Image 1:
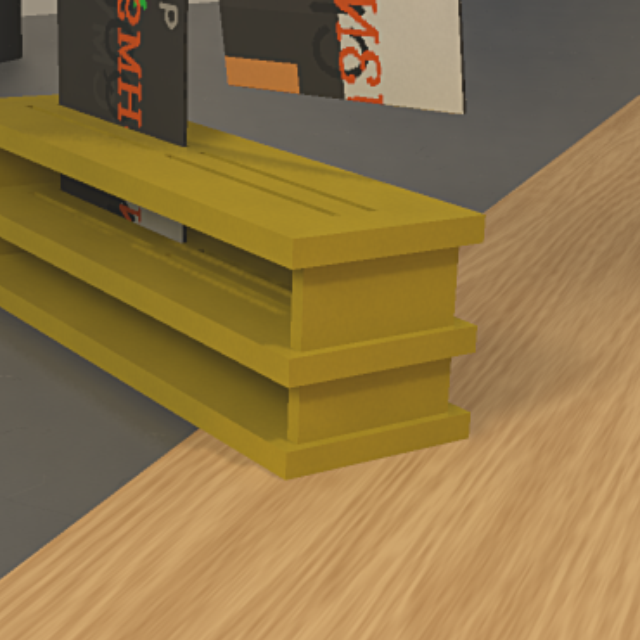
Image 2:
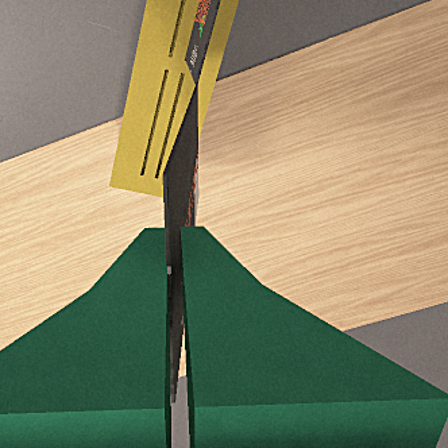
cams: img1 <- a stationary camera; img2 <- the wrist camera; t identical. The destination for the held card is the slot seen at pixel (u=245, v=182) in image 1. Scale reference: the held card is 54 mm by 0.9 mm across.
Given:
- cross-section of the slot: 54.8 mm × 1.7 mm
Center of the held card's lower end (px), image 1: (340, 98)
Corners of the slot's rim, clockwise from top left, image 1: (164, 155), (172, 155), (338, 214), (329, 215)
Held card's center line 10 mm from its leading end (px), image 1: (335, 42)
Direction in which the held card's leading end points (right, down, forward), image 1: [0.08, 0.90, 0.43]
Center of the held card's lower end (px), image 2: (197, 143)
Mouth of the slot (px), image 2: (153, 125)
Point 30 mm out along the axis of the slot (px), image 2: (150, 150)
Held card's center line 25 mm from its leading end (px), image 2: (193, 167)
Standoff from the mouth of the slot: 13.2 mm
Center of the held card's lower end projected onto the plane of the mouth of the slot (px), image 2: (195, 133)
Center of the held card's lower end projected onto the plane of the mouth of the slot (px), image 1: (337, 172)
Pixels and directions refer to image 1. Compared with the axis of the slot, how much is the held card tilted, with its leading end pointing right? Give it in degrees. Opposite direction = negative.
7
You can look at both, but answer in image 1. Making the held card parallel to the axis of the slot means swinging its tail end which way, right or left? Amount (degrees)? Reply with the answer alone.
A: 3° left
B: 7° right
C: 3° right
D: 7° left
B
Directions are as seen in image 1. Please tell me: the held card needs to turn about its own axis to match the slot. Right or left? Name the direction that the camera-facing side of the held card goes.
Left
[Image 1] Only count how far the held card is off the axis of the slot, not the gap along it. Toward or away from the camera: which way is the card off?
Away from the camera
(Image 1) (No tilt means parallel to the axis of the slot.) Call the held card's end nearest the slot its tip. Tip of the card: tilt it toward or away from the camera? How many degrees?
Toward, 5°
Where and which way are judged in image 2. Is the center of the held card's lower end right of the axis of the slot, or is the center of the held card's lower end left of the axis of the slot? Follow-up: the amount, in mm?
19.5 mm right
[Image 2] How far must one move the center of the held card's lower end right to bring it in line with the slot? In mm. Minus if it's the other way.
-19.5
